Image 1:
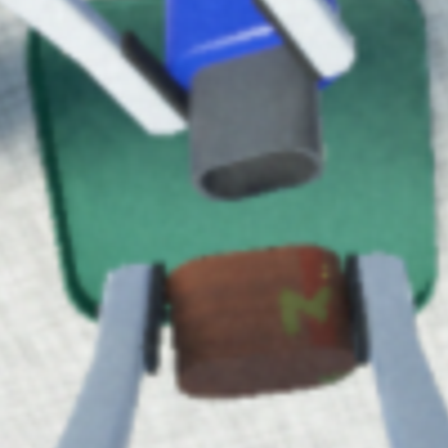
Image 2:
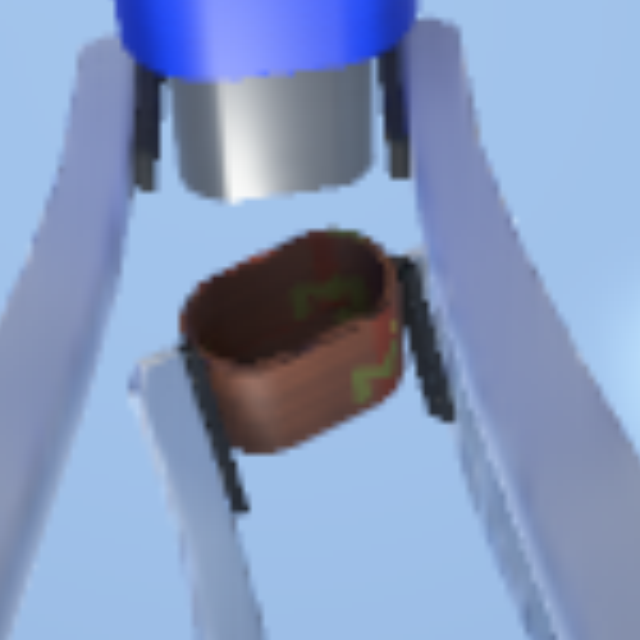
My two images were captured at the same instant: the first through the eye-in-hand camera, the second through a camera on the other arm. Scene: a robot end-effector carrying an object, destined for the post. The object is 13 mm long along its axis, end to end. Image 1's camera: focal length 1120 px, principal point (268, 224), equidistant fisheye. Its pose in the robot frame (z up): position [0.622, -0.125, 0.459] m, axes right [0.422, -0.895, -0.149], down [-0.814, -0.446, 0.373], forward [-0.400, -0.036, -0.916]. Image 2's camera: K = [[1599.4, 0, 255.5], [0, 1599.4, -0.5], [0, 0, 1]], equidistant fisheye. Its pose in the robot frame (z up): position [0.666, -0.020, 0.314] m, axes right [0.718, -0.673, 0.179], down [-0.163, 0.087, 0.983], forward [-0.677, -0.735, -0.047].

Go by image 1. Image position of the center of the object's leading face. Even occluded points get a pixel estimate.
(254, 274)
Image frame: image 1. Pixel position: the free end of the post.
(257, 175)
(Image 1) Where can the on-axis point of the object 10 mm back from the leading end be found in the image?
(263, 349)
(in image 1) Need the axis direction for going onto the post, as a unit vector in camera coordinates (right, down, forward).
[-0.04, -0.87, 0.48]
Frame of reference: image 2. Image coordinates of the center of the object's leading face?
(288, 297)
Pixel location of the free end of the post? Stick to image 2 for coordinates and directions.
(276, 156)
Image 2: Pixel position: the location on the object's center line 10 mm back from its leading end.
(299, 360)
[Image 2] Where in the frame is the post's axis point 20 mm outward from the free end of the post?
(285, 303)
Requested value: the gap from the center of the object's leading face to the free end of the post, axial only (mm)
15.9 mm
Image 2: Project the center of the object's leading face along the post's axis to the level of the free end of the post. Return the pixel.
(281, 178)
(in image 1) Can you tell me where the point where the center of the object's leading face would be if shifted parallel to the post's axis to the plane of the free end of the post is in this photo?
(249, 164)
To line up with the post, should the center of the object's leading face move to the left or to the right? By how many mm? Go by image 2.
left, 0.3 mm
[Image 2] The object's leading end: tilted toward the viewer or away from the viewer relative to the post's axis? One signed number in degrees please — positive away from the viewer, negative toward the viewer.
-2
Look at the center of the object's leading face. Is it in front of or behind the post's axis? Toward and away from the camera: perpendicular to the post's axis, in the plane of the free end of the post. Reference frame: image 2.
in front
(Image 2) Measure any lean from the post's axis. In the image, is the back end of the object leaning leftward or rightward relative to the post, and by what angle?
Rightward, 4°
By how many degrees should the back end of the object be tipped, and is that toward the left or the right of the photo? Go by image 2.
4°, toward the left.
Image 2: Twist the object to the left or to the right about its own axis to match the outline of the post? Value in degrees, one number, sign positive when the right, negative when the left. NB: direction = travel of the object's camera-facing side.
-20
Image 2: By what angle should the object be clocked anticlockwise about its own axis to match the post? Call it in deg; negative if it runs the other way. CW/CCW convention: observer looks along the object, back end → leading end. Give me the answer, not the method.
20
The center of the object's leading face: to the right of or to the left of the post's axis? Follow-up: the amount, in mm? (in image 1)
left, 1.0 mm
